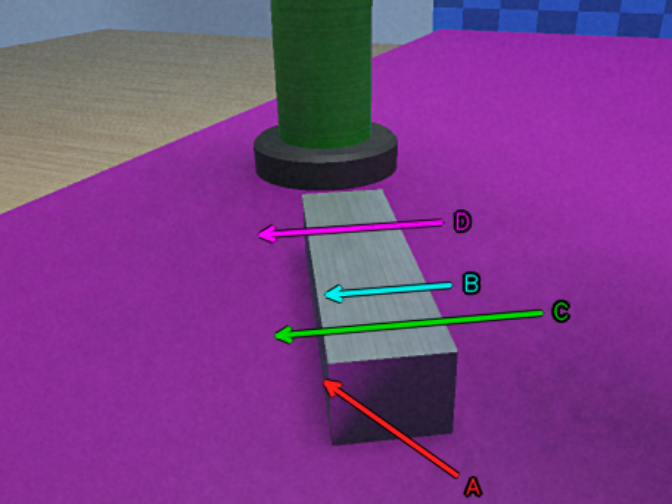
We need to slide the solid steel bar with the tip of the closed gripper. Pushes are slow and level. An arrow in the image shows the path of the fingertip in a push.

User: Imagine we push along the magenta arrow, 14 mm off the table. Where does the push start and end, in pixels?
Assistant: From [441, 222] to [261, 234]

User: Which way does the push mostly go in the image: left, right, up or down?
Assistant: left

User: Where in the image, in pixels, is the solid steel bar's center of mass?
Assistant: [362, 290]

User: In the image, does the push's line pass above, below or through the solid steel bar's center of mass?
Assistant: Above it

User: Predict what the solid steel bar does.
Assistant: It slides, and turns counterclockwise by about 40° (seen from above).
